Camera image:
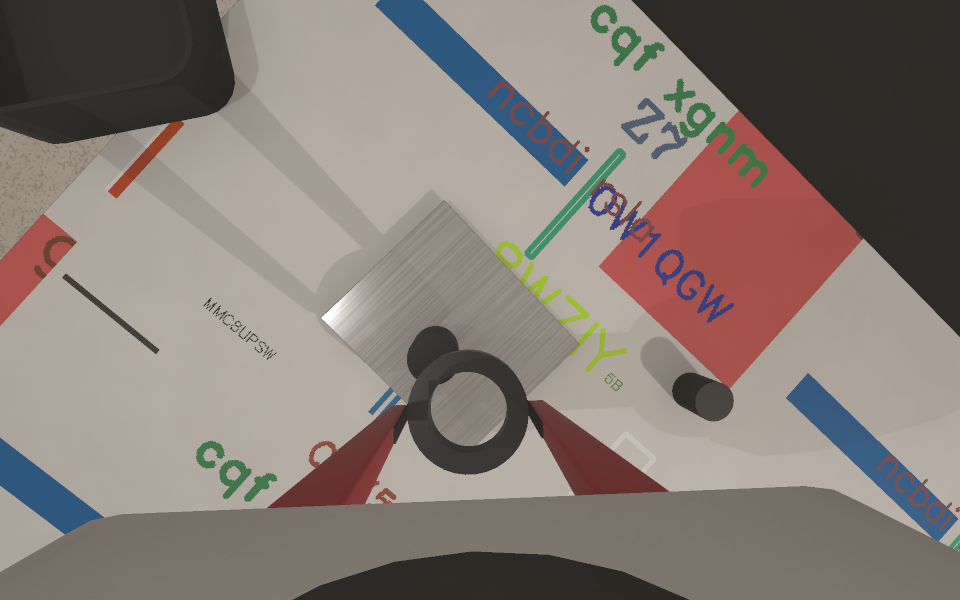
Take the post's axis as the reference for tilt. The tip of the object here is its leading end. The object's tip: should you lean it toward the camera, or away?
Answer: toward

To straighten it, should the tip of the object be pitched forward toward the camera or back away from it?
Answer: The tip should be pitched forward toward the camera.

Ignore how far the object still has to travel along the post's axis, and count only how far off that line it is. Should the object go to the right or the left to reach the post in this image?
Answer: The left

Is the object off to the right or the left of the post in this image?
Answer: The right

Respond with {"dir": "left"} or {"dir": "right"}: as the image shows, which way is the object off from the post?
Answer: {"dir": "right"}

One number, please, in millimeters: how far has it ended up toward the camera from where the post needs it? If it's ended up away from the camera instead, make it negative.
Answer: -21 mm

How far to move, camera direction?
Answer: 21 mm toward the camera.

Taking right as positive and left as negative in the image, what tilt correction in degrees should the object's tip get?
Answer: -5°
